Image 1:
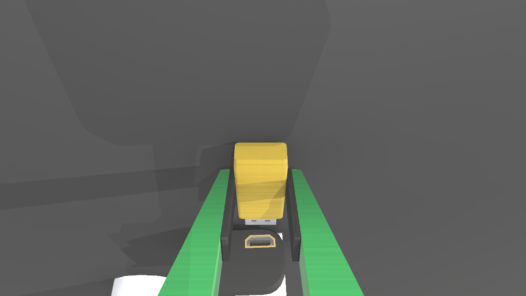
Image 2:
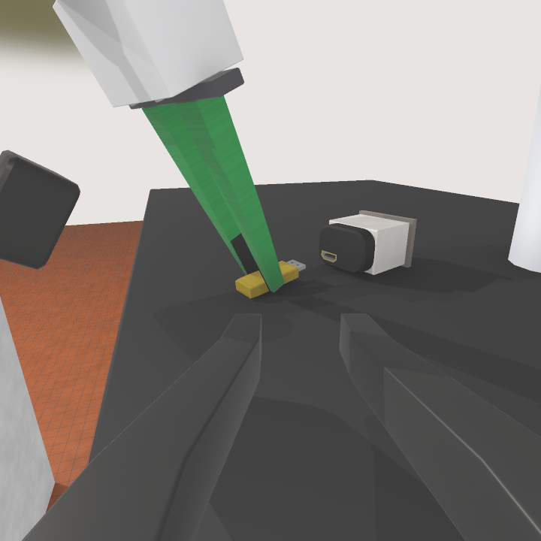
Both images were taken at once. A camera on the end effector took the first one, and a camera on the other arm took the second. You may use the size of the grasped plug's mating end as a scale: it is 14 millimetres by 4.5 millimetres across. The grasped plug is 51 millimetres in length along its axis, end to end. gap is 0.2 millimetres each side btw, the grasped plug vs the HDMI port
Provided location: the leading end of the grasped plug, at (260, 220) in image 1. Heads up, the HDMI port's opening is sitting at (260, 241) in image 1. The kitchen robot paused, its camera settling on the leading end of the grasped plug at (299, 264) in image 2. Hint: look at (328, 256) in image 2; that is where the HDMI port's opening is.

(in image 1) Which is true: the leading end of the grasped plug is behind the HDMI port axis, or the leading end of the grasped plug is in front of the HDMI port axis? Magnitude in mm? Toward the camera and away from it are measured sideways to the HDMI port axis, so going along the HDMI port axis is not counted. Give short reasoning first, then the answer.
Image 1: tip at (260, 220), HDMI port at (260, 241)
Image 2: tip at (299, 264), HDMI port at (328, 256)
Let g be the gap along the axis, d the offset away from image 1's camera, and s the offset to the right in image 1
s ≈ 0.0 mm
In image 1 it looks 9.1 mm out along the axis: 0.29 g + 0.96 d = 9.1
In image 2 it looks 22.3 mm out along the axis: 0.72 g + 0.33 d + 0.61 s = 22.3
Solving: g = 30.9 mm, d = 0.1 mm
Answer: behind, 0.1 mm
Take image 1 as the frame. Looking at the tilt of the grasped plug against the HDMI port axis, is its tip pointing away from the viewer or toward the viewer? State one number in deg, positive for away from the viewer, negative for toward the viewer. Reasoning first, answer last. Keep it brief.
If it were straight, the grasped plug would be seen about 20° from end-on
It's seen about 27° from end-on
Its rear end leans 27 - 20 = 7° away from the viewer, so its tip points toward the viewer
Answer: -7
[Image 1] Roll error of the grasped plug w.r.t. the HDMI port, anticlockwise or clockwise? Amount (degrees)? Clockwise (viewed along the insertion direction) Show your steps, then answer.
Across its tip, its midline runs from (245, 220) to (275, 220)
Matched to the HDMI port, that would run from (245, 221) to (275, 220)
So it's rolled about 2° clockwise
Answer: clockwise, 2°
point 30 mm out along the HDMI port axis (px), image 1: (260, 221)
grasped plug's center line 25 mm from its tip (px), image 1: (260, 191)
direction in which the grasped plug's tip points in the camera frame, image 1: [0.00, 0.64, 0.77]
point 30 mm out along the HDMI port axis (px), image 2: (300, 264)
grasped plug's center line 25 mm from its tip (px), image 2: (273, 276)
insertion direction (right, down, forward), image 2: [0.79, -0.21, 0.57]
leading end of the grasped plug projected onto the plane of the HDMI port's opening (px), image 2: (328, 256)
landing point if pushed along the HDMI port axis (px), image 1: (260, 241)
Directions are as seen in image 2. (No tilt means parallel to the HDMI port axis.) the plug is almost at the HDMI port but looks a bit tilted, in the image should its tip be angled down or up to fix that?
its tip should be angled down.
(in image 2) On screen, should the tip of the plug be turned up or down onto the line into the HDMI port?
down
